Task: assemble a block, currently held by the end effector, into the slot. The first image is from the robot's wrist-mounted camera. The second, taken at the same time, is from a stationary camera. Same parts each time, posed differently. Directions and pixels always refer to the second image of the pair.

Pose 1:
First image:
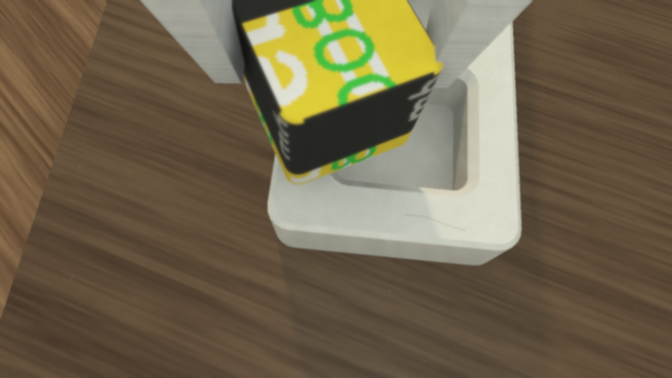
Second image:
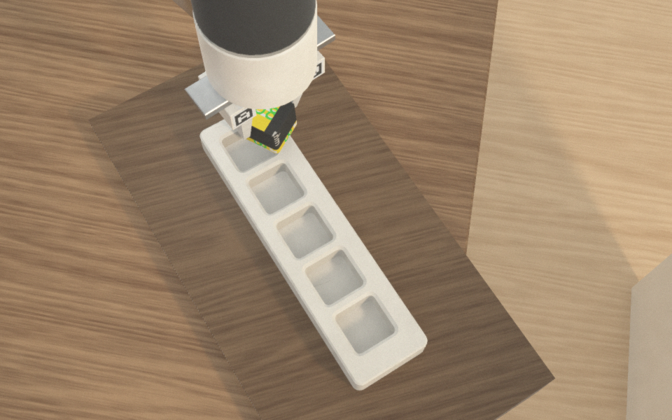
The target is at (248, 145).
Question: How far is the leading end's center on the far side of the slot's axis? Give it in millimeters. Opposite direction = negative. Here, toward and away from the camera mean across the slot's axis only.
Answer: 8
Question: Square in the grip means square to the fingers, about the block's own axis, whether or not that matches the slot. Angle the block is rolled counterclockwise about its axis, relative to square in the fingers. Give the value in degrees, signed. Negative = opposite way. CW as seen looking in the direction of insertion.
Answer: 25
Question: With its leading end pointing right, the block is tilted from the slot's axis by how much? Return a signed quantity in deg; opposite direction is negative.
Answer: 3
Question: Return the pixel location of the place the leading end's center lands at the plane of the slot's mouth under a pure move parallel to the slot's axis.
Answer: (270, 132)
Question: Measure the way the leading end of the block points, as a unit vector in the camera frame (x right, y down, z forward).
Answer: [0.02, 0.36, 0.93]
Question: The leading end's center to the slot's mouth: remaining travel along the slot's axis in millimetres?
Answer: 4 mm

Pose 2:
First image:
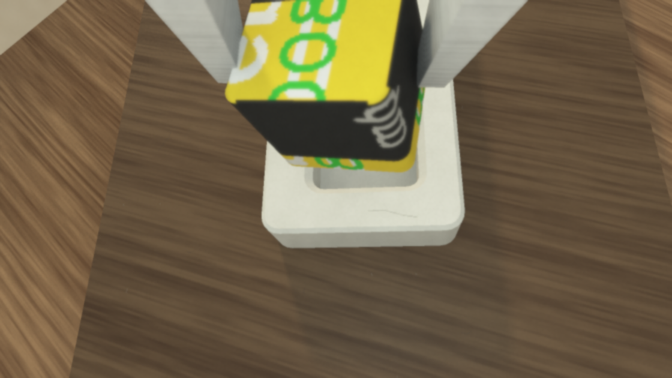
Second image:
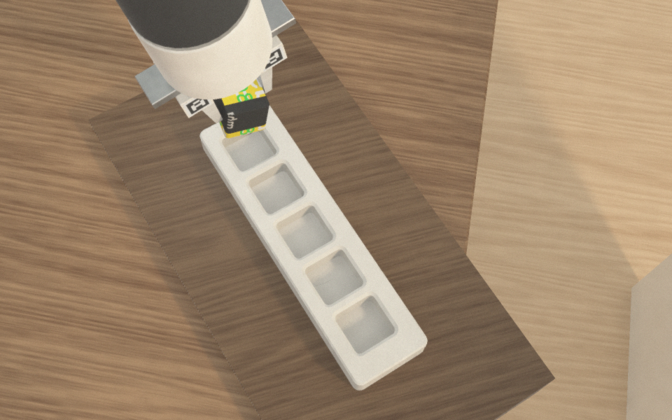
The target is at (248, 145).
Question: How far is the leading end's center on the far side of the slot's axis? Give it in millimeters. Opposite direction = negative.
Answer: 7
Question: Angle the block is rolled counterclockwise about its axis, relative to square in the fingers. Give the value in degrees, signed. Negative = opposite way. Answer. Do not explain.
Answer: -10
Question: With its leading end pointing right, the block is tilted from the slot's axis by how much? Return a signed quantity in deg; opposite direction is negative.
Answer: -10
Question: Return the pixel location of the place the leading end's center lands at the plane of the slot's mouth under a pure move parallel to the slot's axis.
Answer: (242, 136)
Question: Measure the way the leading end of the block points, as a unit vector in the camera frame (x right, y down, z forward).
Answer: [-0.18, 0.46, 0.87]
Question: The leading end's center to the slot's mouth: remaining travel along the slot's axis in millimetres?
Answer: 28 mm
